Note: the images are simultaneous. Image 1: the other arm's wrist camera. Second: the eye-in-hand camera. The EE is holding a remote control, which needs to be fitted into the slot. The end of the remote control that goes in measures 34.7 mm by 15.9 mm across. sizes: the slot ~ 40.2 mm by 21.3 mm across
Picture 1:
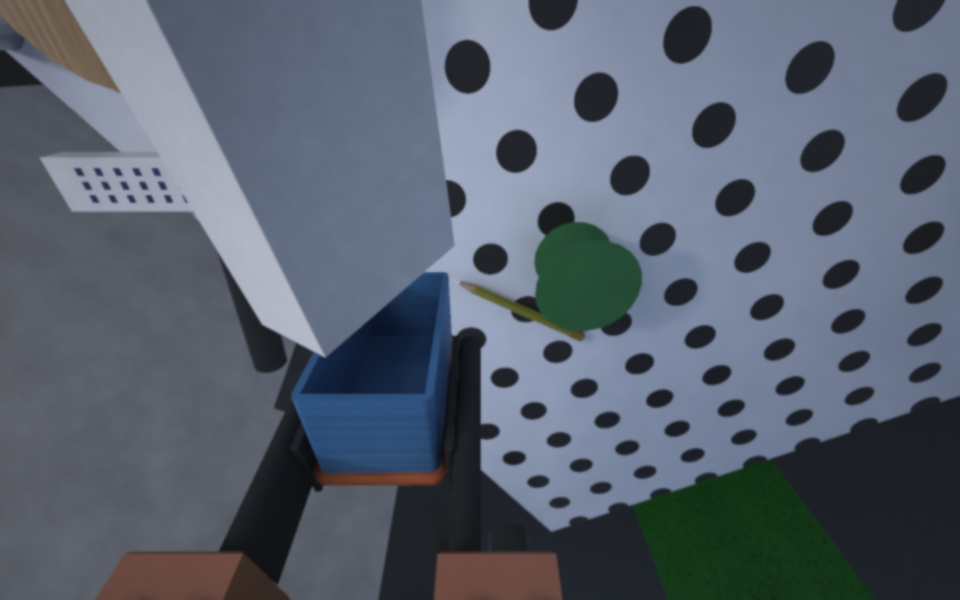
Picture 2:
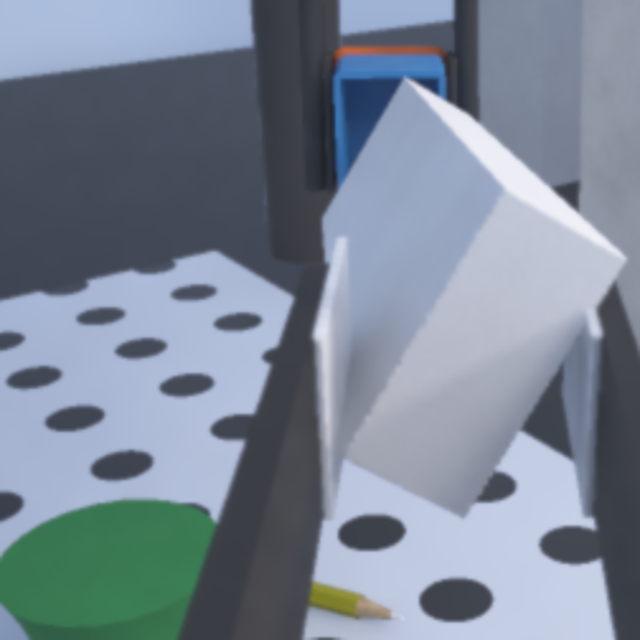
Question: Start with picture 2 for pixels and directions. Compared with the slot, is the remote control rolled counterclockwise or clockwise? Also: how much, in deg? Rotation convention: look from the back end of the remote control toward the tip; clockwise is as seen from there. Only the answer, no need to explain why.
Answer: 32° clockwise

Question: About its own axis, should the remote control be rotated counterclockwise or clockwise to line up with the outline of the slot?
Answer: counterclockwise

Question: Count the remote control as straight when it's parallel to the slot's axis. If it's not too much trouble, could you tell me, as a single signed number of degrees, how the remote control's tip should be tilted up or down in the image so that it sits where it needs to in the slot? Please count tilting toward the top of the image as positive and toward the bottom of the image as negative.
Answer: +5°

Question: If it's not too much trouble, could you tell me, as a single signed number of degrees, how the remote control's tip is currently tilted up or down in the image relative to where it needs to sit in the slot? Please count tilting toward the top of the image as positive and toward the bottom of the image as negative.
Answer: -5°

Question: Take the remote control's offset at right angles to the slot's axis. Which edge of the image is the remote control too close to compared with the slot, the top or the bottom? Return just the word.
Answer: top

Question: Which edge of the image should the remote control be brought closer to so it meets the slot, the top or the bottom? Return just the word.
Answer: bottom

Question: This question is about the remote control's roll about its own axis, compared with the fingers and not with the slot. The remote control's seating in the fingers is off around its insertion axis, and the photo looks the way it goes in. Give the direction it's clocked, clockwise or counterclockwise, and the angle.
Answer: clockwise, 31°

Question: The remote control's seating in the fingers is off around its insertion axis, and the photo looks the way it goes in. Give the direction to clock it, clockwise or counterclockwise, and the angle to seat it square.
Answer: counterclockwise, 31°

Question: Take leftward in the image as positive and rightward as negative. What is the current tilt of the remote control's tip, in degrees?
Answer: 4°

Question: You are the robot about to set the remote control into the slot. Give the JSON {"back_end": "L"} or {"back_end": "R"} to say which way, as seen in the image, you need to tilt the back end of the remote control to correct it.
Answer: {"back_end": "L"}

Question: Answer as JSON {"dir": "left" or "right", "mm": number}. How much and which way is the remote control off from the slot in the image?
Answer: {"dir": "right", "mm": 0.9}
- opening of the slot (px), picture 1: [386, 322]
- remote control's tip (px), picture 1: [368, 281]
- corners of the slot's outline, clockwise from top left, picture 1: [360, 274], [443, 274], [424, 393], [299, 394]
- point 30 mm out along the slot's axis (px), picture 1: [361, 181]
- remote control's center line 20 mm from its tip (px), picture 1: [335, 179]
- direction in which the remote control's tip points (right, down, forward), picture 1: [0.07, 0.77, 0.64]
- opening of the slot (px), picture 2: [391, 167]
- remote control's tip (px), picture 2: [395, 167]
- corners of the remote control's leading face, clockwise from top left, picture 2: [404, 77], [469, 115], [386, 254], [322, 218]
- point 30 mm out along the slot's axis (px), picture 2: [391, 205]
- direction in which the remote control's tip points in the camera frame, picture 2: [-0.15, -0.24, 0.96]
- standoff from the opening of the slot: 12.1 mm
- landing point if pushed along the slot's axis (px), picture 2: [395, 153]
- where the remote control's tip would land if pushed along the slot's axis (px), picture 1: [378, 331]

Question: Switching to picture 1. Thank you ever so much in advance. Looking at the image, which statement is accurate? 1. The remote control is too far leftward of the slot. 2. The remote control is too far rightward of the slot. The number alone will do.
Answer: 1

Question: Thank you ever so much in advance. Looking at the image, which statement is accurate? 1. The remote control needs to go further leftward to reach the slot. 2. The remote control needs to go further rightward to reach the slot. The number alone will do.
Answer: 2
